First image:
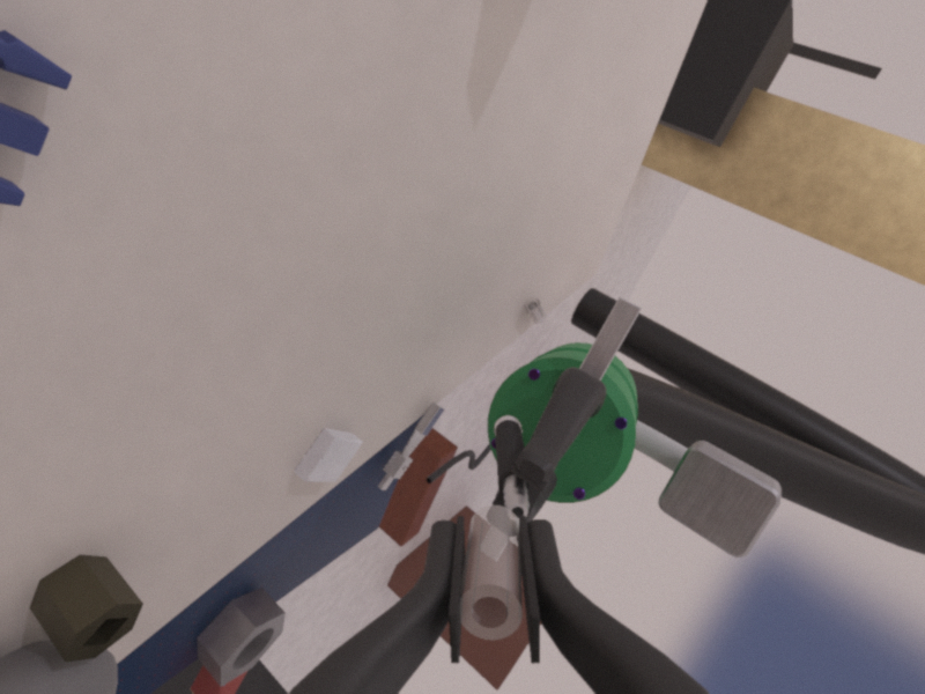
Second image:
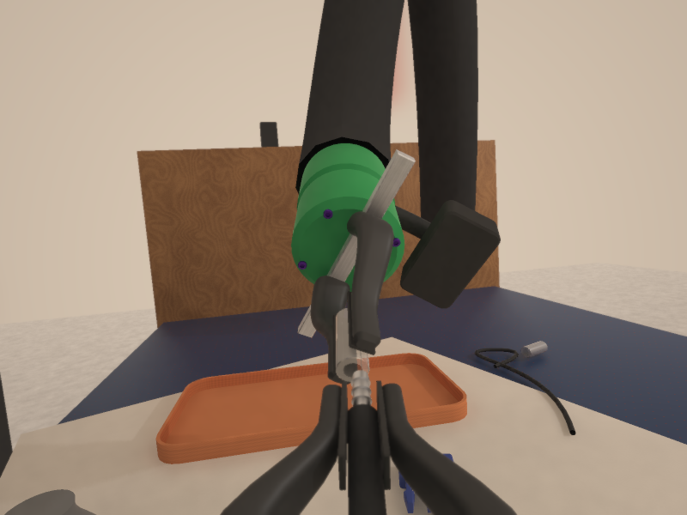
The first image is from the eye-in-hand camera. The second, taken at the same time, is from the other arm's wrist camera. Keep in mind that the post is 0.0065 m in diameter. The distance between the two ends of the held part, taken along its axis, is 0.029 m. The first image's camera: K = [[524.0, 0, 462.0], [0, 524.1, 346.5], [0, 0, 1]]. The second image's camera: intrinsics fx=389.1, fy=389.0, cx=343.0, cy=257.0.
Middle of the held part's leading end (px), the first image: [495, 527]
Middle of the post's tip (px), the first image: [517, 512]
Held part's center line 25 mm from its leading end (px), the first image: [490, 597]
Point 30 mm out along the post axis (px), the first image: [527, 592]
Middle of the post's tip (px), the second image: [360, 375]
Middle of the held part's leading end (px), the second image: [352, 370]
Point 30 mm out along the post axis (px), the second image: [357, 316]
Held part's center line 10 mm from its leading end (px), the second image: [351, 350]
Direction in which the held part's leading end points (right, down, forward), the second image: [0.02, 0.49, -0.87]
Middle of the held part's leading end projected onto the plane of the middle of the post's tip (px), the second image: [353, 386]
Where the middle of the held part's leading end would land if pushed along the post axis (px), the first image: [494, 511]
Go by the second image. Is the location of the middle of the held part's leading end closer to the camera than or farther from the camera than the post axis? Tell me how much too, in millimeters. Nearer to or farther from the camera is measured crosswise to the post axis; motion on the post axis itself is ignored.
Farther, 5.3 mm
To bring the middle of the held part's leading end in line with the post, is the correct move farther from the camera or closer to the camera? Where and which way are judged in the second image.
Closer
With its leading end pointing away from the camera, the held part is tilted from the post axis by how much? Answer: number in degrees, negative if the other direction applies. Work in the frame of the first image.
1
